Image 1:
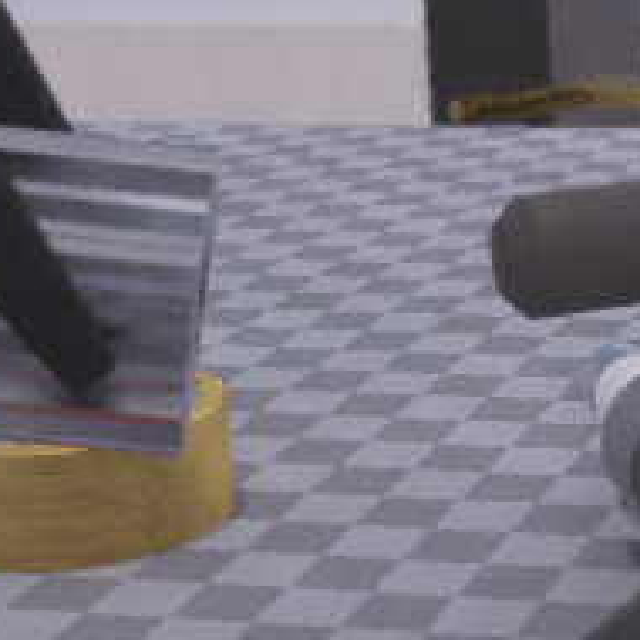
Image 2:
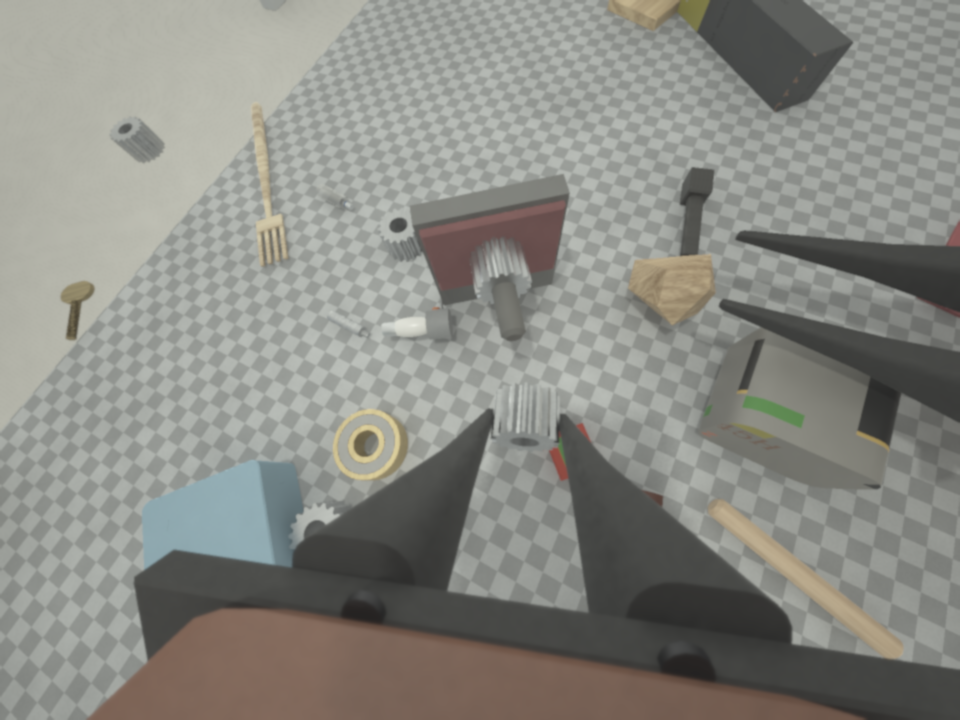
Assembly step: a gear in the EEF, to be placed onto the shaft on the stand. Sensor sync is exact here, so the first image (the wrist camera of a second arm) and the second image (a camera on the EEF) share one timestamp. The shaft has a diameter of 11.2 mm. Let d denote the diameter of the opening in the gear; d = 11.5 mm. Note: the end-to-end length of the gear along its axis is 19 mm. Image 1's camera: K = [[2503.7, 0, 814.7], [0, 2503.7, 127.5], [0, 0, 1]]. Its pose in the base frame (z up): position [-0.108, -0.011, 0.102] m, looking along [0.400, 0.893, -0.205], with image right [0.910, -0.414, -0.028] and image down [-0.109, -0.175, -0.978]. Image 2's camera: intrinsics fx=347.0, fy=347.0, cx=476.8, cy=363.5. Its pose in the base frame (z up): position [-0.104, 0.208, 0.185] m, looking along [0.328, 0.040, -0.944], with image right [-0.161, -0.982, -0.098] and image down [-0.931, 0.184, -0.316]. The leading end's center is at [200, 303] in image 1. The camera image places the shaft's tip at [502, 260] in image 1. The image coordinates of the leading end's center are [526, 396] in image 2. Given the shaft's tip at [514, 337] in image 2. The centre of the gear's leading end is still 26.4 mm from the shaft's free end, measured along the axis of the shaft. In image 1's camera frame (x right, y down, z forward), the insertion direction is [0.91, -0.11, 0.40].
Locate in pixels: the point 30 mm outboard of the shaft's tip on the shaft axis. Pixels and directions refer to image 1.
[157, 307]
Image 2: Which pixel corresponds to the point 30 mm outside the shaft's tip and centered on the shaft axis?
[528, 405]
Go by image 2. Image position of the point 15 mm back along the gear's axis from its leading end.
[524, 432]
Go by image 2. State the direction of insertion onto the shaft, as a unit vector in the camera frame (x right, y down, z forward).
[-0.16, -0.93, 0.33]
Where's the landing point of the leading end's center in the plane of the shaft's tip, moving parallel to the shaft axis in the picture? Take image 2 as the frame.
[514, 337]
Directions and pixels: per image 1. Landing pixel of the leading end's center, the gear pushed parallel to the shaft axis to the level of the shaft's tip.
[502, 261]
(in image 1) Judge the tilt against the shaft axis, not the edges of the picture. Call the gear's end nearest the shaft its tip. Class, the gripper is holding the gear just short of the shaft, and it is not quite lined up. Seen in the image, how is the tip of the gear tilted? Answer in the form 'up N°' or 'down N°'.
down 14°
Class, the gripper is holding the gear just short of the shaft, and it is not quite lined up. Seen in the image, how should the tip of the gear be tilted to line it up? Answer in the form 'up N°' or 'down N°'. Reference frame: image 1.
up 14°
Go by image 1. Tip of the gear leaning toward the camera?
Yes
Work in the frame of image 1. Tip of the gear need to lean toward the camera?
No
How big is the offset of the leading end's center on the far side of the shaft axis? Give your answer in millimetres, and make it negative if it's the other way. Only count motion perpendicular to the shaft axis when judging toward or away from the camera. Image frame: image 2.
0.1
